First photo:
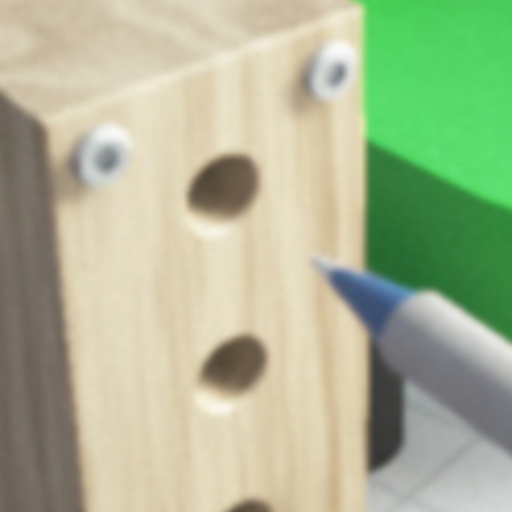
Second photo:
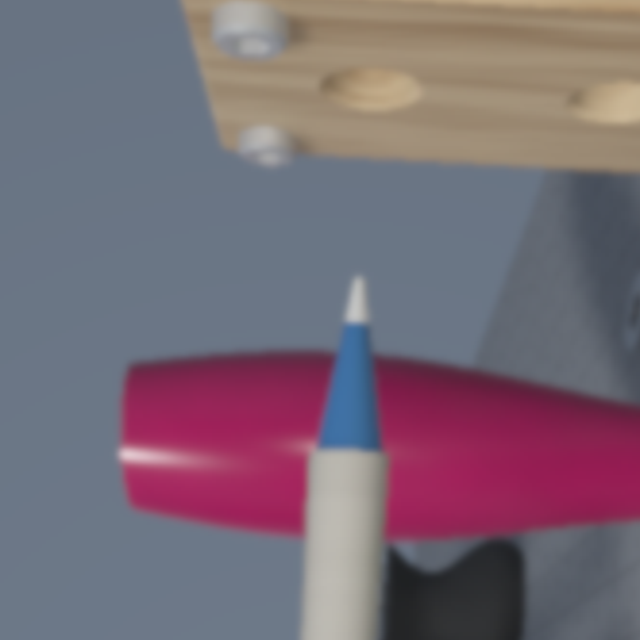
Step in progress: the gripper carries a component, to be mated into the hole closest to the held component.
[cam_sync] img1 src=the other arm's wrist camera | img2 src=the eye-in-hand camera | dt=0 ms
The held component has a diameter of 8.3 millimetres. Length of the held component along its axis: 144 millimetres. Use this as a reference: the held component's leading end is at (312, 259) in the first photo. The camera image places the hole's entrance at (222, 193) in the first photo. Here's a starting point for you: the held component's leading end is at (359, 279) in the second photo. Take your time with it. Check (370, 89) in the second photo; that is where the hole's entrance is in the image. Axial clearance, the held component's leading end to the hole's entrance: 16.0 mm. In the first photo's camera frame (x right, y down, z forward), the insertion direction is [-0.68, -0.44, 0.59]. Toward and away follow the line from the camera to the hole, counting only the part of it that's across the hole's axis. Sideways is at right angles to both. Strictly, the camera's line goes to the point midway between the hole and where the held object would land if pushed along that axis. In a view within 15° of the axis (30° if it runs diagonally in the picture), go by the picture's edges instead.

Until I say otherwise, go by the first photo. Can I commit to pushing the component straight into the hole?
Yes. It's lined up and straight, so push it straight in.
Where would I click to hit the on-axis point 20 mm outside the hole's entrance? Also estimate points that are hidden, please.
(337, 276)
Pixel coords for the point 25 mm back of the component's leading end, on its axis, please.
(472, 373)
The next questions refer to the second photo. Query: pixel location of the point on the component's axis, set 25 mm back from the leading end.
(344, 540)
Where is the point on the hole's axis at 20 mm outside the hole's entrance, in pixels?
(357, 324)
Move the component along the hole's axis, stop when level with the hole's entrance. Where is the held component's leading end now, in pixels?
(370, 90)
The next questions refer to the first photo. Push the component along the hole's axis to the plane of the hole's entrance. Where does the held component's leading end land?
(221, 193)
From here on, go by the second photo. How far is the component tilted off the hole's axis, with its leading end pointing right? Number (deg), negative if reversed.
0
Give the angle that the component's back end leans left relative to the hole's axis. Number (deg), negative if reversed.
0
